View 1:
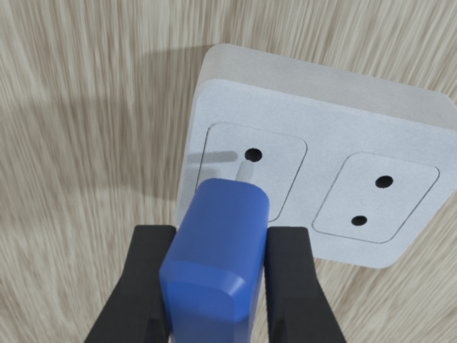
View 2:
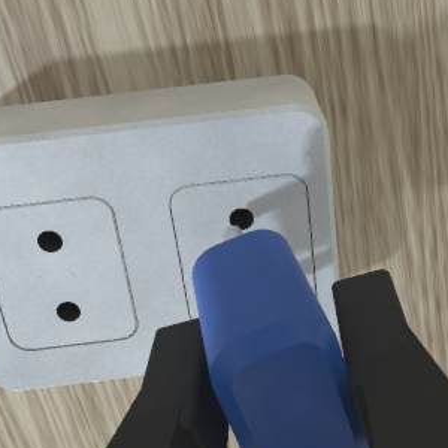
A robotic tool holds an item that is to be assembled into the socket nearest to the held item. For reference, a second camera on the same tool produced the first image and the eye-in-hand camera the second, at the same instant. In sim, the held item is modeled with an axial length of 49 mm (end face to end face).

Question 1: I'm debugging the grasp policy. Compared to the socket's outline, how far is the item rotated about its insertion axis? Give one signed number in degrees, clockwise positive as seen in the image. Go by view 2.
-12°
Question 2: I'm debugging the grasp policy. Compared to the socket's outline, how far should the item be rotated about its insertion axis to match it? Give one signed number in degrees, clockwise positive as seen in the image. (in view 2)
12°
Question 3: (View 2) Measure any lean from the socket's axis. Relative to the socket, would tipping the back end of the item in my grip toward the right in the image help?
No
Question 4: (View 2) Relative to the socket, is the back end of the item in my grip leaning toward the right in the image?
Yes
